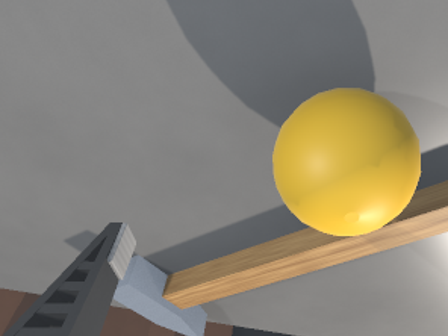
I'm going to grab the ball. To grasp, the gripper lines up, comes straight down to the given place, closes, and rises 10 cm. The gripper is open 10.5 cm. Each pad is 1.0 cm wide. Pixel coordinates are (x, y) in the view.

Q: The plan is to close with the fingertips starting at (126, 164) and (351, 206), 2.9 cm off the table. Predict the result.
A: A finger hits the ball on the way in.
